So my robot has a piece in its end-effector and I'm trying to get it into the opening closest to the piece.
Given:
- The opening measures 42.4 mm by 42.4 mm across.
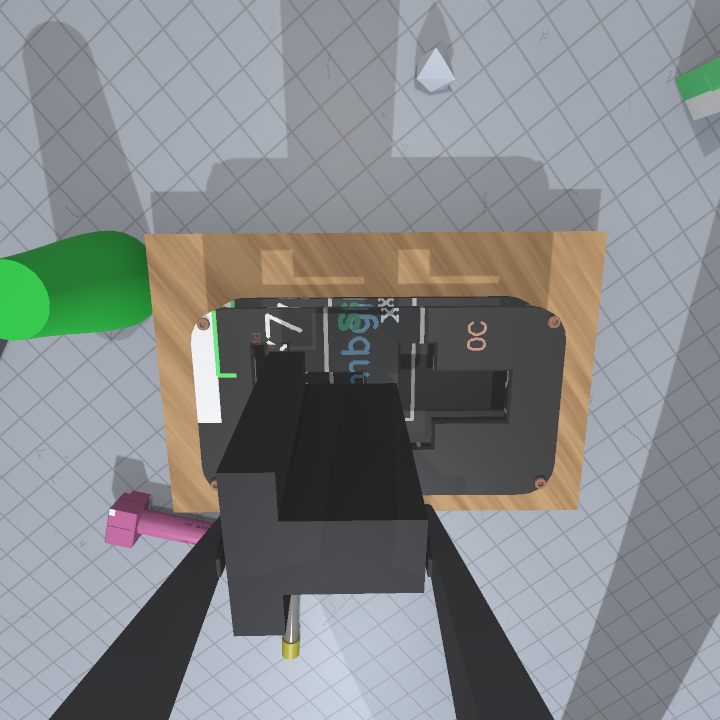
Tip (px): [334, 409]
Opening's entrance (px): [309, 397]
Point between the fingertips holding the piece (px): [330, 510]
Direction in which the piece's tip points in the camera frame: [-0.02, -0.34, 0.94]
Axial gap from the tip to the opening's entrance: 31.2 mm
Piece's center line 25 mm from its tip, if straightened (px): [330, 439]
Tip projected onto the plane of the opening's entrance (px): [338, 382]

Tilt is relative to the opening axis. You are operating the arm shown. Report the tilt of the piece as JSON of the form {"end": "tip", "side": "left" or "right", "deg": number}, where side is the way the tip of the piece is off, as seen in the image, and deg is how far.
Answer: {"end": "tip", "side": "left", "deg": 2.6}

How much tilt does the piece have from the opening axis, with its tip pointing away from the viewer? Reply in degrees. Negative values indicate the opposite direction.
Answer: -5.6

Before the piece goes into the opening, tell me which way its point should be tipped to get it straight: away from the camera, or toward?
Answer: Away

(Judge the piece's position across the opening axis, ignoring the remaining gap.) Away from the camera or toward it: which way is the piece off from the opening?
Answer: toward
